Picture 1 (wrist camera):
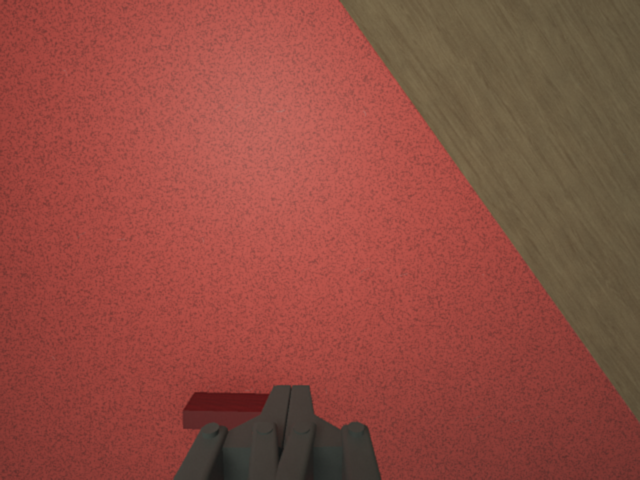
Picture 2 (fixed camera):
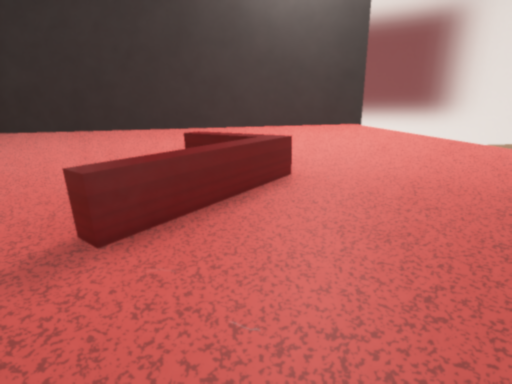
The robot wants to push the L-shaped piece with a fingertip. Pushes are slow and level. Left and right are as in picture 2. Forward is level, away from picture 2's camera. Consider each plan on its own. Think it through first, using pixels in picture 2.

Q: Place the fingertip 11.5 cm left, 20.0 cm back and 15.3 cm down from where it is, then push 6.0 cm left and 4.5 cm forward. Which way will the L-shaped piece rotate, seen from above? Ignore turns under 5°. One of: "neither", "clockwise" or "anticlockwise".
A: Center of mass: (219, 162)
Path: (170, 222) to (62, 184)
Looking along the push, its line passes 8.2 cm left of the center of mass.
Pushing on the left turns it clockwise.
Answer: clockwise

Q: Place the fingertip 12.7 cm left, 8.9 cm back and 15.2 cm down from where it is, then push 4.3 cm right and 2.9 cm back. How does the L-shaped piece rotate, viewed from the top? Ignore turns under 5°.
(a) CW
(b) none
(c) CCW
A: Center of mass: (219, 162)
Path: (200, 154) to (267, 161)
The line of the push goes through the center of mass.
That leaves almost no lever to turn it.
Answer: b

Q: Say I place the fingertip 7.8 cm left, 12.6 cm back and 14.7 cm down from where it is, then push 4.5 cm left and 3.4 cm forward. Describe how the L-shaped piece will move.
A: Center of mass: (219, 162)
Path: (281, 155) to (206, 148)
The line of the push goes through the center of mass.
That leaves almost no lever to turn it.
Answer: It slides along with almost no turn.

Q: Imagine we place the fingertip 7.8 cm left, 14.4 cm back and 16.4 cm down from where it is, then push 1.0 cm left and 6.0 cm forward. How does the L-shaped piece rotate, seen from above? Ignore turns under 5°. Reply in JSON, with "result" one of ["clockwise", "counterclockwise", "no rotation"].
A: Center of mass: (219, 162)
Path: (284, 197) to (260, 170)
Looking along the push, its line passes 2.8 cm right of the center of mass.
Pushing on the right turns it counterclockwise.
Answer: {"result": "counterclockwise"}

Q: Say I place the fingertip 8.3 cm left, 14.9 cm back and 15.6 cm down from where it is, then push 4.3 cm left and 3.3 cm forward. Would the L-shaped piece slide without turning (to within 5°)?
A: Center of mass: (219, 162)
Path: (275, 184) to (194, 170)
Looking along the push, its line passes 2.2 cm left of the center of mass.
Pushing on the left turns it clockwise.
Answer: No
